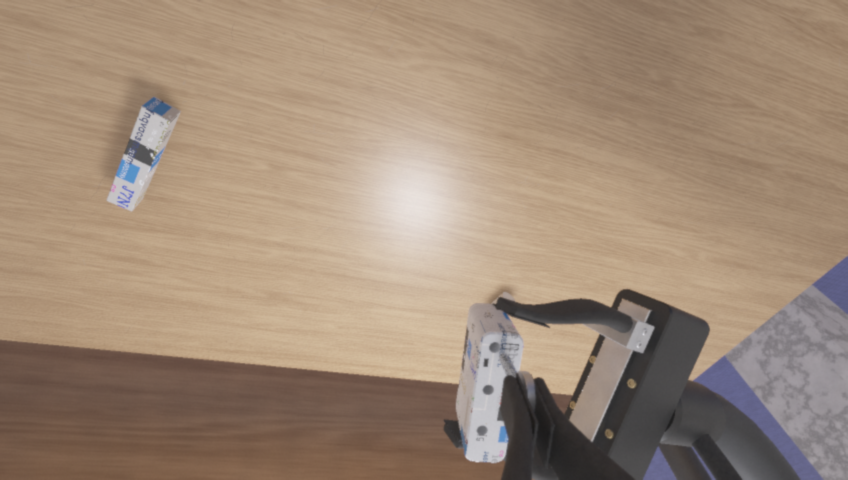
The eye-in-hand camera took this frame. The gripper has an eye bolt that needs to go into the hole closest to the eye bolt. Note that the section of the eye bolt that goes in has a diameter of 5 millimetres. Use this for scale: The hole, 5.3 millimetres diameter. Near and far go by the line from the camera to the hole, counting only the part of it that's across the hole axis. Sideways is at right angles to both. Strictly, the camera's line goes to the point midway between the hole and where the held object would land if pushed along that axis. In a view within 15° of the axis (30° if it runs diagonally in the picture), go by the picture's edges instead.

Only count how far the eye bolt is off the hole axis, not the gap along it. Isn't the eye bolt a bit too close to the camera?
No
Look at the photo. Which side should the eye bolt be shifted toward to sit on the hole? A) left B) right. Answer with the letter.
A
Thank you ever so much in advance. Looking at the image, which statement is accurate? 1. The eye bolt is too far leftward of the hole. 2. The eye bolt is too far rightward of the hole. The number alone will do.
2
